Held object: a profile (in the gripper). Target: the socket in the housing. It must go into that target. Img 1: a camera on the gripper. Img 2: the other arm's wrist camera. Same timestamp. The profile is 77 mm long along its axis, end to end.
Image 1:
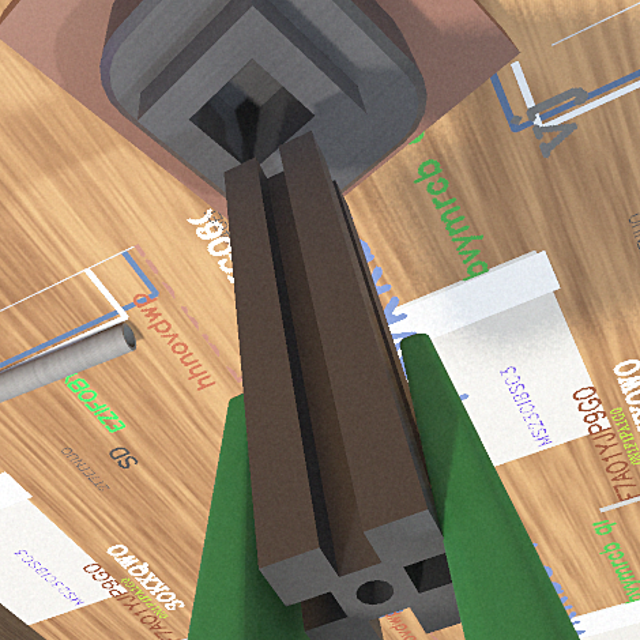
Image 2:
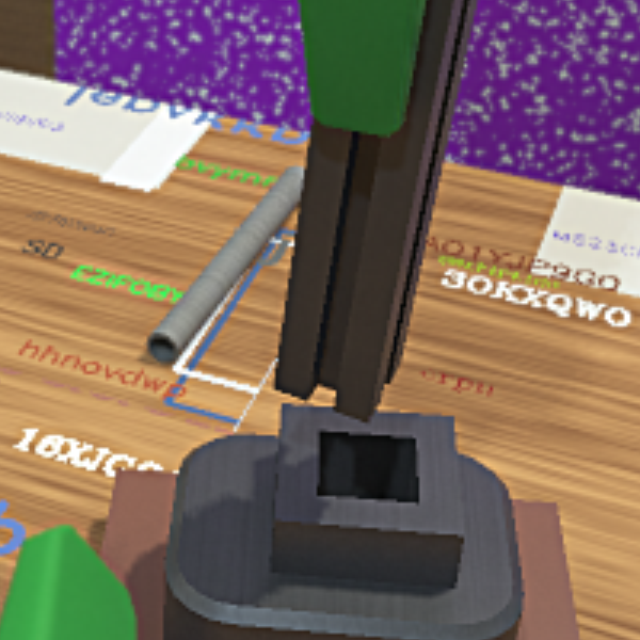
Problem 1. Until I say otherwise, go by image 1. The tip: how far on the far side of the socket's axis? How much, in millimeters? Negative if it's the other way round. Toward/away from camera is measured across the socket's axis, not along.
4

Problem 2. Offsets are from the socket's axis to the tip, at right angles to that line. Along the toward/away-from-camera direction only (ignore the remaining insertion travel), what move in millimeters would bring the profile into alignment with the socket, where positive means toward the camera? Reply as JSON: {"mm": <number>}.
{"mm": 4}

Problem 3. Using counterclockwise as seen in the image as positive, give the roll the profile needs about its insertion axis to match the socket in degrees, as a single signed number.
19

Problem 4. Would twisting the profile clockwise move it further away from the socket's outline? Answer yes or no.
Yes

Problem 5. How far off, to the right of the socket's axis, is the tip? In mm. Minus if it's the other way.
4

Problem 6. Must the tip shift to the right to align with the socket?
no

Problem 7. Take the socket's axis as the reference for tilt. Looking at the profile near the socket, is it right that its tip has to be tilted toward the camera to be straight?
Yes

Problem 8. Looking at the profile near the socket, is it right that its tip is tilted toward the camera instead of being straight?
No
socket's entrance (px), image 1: (251, 117)
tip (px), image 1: (287, 189)
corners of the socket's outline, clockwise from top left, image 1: (188, 119), (252, 58), (315, 115), (251, 172)
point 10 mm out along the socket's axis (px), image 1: (254, 146)
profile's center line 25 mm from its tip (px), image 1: (305, 273)
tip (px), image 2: (337, 376)
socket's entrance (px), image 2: (367, 465)
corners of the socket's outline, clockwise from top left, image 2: (318, 430), (416, 437), (419, 503), (317, 495)
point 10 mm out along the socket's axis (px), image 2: (373, 415)
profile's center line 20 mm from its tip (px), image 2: (356, 271)
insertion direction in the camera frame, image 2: [-0.01, 0.84, 0.55]
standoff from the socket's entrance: 18 mm
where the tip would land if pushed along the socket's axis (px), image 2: (329, 465)
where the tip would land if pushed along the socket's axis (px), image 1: (278, 136)

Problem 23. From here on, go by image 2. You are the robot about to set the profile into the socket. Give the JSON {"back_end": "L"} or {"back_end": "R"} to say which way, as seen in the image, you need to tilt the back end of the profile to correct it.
{"back_end": "L"}

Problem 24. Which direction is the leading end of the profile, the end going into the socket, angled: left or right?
left
